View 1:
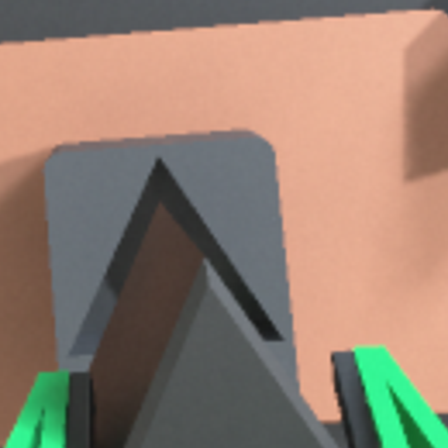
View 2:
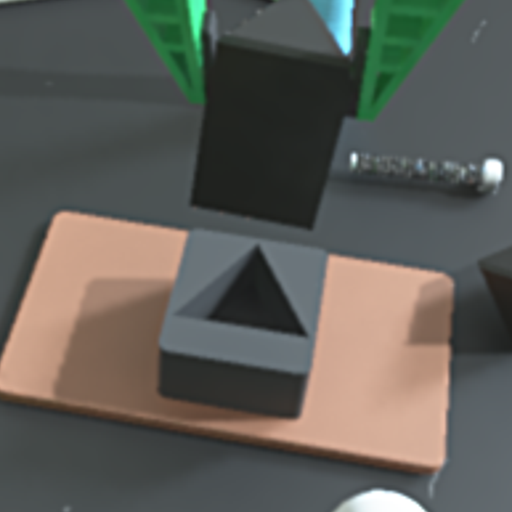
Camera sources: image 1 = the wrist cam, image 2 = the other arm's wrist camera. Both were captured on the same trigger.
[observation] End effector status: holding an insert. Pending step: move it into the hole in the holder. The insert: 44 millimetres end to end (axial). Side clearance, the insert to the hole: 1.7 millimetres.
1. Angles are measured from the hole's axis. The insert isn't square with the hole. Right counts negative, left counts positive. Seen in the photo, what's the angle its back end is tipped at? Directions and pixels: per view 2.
-4°
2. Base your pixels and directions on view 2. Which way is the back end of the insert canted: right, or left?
It's canted right.
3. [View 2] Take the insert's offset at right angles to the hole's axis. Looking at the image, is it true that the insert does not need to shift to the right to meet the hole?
No
